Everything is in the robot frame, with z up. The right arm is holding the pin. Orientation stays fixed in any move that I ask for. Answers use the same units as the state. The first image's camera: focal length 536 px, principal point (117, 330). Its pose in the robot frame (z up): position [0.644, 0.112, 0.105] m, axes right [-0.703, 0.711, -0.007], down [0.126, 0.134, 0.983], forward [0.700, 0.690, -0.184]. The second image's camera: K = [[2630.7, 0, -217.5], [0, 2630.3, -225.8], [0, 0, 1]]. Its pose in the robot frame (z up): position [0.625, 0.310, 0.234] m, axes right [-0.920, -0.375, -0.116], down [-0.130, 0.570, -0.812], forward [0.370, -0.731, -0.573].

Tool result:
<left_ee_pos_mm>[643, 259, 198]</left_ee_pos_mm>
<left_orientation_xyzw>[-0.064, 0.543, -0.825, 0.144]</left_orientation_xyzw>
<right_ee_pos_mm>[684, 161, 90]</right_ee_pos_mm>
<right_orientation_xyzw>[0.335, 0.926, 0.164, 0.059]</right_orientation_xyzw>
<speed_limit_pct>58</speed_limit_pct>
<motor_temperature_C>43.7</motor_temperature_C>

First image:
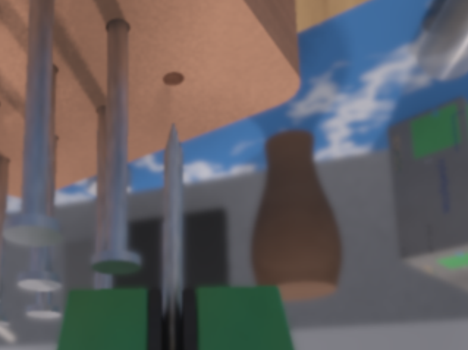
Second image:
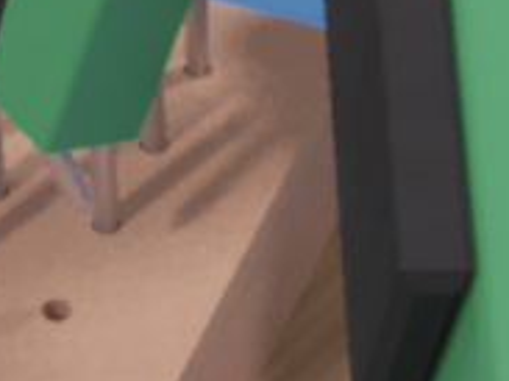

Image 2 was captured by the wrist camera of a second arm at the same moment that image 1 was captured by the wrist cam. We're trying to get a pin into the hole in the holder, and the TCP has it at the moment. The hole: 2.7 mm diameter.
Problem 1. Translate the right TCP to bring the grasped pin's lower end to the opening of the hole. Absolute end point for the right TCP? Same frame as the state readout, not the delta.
[687, 164, 81]
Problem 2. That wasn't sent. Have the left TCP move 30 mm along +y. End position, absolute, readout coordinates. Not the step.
[643, 289, 198]
